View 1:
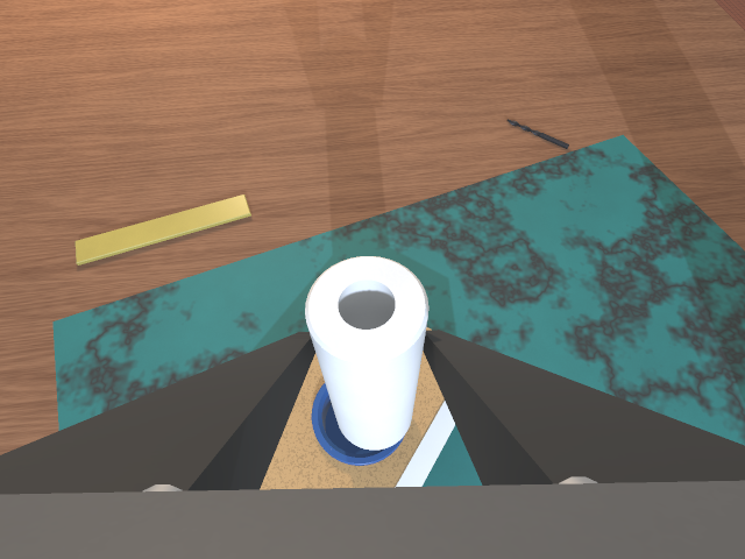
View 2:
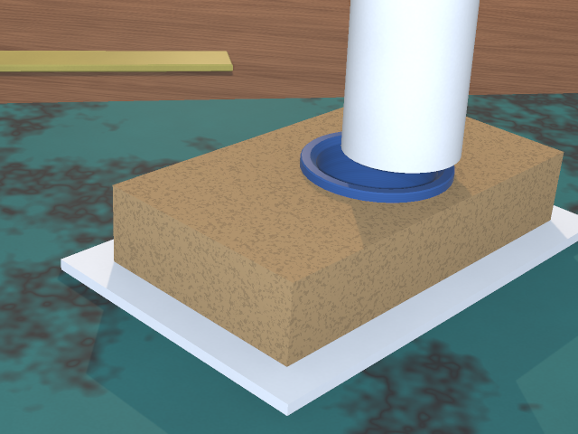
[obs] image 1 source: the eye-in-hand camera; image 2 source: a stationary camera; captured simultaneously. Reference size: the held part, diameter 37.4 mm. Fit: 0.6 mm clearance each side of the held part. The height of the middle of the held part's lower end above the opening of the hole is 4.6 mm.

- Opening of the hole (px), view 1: [360, 412]
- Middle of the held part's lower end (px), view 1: [374, 410]
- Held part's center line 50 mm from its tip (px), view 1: [371, 371]
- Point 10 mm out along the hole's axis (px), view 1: [359, 406]
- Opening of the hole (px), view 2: [377, 159]
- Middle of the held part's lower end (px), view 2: [401, 149]
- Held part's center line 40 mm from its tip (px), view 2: [412, 23]
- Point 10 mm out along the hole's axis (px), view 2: [380, 130]
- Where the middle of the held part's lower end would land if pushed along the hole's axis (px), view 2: [399, 163]
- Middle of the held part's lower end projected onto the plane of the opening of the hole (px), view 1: [374, 413]
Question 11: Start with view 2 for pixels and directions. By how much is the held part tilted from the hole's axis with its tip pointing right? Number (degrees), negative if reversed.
1
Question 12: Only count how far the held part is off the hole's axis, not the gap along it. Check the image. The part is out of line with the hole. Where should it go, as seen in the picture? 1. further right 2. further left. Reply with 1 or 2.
2
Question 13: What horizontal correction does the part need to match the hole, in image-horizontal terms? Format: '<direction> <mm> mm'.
left 6.9 mm
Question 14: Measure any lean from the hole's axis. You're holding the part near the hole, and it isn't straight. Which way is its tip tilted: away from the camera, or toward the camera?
toward
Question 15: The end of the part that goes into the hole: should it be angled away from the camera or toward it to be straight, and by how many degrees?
Away from the camera, 2°
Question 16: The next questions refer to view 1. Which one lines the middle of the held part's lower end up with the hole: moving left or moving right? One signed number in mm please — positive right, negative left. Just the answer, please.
-6.9
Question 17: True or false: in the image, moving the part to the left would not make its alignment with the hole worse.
True
